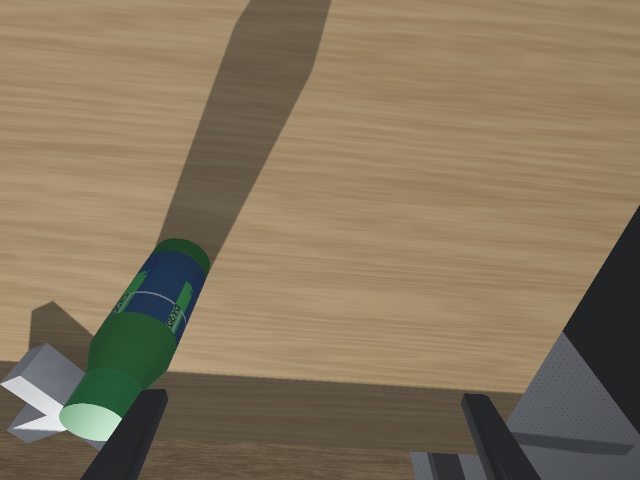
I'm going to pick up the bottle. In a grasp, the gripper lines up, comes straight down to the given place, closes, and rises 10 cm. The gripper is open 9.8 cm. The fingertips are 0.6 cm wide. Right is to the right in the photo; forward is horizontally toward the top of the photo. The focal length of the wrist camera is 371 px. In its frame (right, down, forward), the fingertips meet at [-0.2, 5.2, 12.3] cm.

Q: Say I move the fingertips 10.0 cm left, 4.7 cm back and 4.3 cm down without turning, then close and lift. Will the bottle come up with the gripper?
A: Yes.

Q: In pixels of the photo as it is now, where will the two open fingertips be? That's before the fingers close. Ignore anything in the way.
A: [17, 376] and [214, 379]

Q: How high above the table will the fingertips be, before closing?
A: 9.5 cm

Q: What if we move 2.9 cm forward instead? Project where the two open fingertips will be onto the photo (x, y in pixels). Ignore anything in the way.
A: [145, 330] and [482, 336]

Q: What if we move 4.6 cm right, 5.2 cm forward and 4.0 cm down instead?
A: [306, 198] and [587, 203]

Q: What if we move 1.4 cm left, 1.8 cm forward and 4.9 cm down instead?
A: [166, 262] and [400, 266]

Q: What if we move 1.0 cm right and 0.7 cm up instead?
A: [189, 412] and [498, 417]
